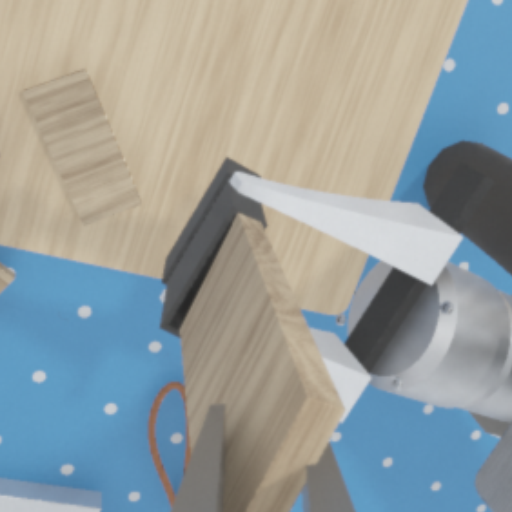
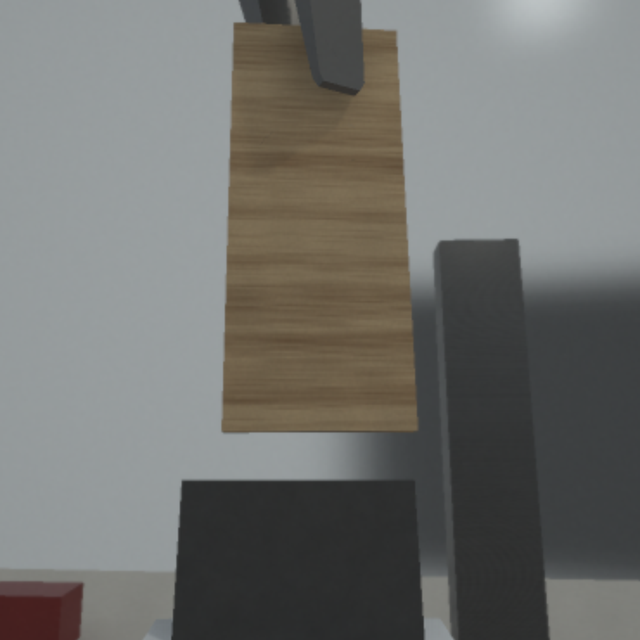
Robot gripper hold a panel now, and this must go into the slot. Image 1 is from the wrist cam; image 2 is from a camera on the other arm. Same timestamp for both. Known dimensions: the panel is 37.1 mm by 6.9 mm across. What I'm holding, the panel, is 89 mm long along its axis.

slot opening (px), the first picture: (213, 277)
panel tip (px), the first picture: (220, 276)
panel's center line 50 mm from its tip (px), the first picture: (242, 372)
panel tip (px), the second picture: (318, 432)
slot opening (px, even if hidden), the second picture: (298, 481)
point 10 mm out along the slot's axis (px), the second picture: (298, 426)
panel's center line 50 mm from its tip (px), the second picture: (316, 190)
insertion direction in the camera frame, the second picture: [0.00, 0.92, -0.38]
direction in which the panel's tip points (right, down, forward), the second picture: [0.00, 0.96, -0.29]
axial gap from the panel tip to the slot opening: 9.0 mm
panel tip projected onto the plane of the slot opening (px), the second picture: (319, 481)
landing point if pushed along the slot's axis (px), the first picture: (219, 265)
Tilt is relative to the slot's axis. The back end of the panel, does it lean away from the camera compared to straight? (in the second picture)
No
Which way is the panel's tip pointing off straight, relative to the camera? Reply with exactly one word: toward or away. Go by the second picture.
away
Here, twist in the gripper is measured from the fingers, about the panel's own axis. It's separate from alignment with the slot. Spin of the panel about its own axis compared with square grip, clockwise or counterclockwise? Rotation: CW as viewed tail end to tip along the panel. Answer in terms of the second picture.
clockwise
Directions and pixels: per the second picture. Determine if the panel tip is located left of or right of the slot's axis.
right
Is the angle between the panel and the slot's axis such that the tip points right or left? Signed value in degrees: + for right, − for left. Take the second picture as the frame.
0.1
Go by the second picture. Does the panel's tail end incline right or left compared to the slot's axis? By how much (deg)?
left, 0.1 degrees
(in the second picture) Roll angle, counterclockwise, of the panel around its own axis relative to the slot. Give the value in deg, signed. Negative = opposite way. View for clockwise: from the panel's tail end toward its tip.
4.8
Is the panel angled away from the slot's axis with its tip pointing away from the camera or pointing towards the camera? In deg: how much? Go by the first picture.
towards, 3.1 degrees
